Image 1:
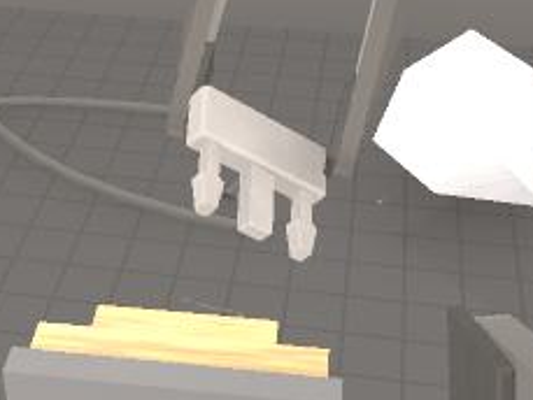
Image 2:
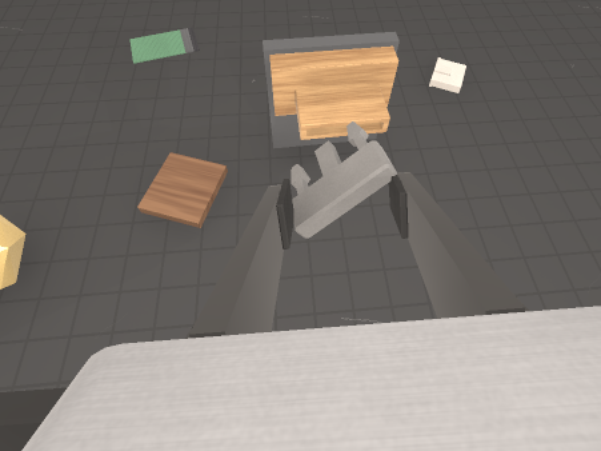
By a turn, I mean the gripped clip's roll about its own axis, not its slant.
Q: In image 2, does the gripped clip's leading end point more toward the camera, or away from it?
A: Away

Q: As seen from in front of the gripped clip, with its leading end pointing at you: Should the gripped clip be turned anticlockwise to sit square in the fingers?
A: Yes

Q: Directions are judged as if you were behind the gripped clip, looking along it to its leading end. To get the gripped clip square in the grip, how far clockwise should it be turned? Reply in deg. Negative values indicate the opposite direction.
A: 31

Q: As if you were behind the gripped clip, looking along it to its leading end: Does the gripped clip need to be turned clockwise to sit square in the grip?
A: Yes

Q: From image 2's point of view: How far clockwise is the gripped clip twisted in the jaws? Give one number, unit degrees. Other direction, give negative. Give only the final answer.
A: -31
